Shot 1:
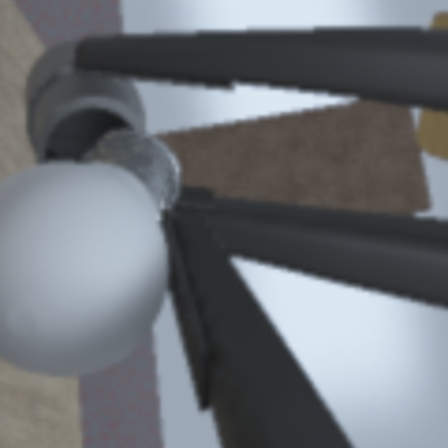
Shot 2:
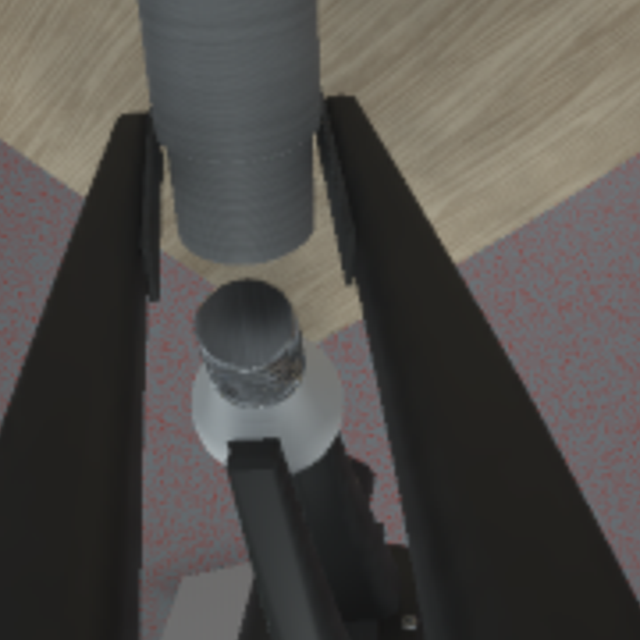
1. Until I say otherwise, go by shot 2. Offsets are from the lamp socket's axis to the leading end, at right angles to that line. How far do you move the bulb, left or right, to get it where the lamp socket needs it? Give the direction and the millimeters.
2 mm right
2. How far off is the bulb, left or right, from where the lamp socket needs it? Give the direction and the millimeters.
2 mm left
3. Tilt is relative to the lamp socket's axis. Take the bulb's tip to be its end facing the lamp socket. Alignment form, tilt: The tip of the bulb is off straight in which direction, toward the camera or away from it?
The tip is off straight by 23° toward the camera.
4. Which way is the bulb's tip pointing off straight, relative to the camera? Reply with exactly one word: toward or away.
toward
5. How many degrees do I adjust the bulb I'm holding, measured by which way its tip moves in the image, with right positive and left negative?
4°
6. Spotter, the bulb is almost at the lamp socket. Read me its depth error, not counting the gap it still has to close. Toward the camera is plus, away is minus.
+6 mm
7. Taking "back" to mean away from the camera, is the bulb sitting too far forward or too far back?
too far forward
